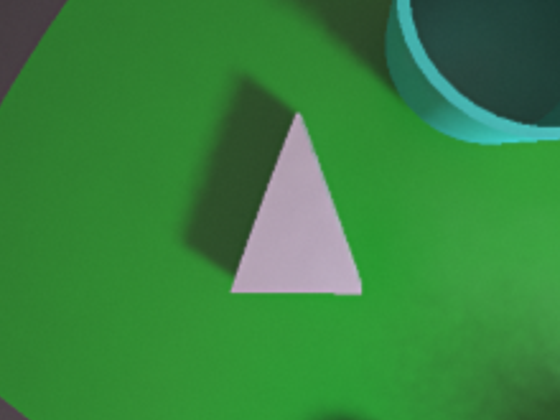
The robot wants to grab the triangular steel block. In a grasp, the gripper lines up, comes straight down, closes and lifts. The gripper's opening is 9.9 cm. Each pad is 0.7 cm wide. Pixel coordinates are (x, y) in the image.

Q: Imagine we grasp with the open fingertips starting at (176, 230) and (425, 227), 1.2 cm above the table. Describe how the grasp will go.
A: It's held firmly, and lifts cleanly.
